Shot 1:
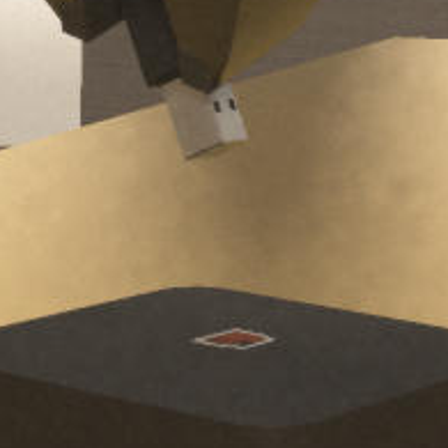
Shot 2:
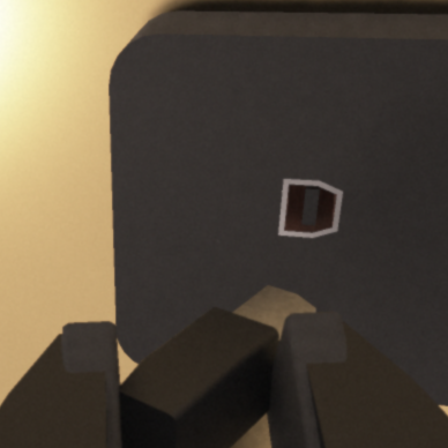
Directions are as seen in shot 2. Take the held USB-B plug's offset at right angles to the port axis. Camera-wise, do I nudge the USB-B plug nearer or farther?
nearer
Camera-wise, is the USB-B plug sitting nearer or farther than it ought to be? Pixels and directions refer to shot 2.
farther
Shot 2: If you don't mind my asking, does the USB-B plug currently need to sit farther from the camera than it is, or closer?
closer
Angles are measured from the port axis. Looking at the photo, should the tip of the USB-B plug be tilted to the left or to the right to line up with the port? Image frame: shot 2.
To the left.
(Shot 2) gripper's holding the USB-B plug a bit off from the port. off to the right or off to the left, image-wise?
to the left
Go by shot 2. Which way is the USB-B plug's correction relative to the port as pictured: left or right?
Right
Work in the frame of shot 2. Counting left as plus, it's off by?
1 mm
